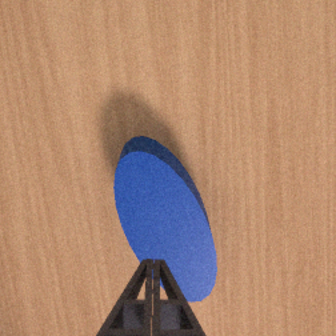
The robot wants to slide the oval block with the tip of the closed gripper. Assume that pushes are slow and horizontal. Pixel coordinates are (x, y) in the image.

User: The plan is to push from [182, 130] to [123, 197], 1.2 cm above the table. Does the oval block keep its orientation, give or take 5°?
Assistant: No
